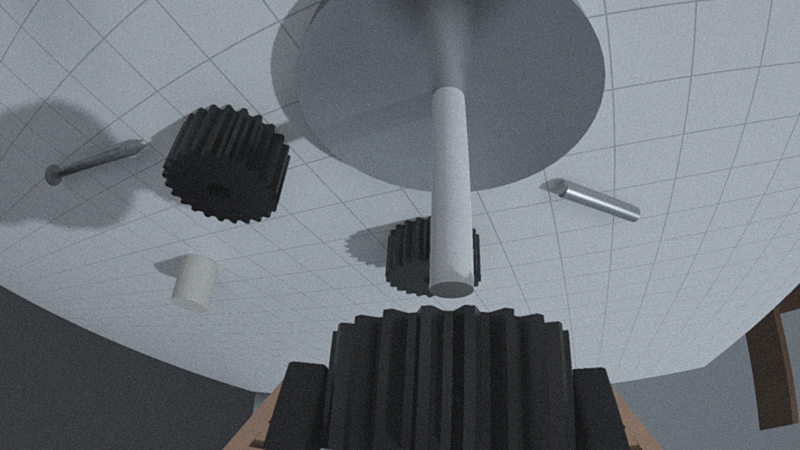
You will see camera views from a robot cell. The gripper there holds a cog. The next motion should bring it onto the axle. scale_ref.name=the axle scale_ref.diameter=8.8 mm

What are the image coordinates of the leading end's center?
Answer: (450, 345)
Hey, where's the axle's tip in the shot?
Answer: (451, 290)
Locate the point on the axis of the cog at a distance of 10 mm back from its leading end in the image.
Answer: (449, 398)
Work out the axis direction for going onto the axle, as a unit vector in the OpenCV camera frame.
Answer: [0.06, -0.85, 0.52]
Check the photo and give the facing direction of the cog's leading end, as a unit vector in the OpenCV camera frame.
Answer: [0.06, -0.85, 0.52]
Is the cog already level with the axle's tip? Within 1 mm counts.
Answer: No
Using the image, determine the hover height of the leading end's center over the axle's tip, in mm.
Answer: 11.2
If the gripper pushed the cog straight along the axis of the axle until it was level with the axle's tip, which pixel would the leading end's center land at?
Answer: (451, 290)
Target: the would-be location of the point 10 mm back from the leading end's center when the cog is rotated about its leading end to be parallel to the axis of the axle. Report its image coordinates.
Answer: (449, 398)
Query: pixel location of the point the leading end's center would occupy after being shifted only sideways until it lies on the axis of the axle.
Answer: (451, 345)
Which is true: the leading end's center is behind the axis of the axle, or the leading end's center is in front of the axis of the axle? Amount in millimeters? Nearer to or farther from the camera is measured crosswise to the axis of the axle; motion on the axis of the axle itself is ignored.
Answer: 0.0 mm
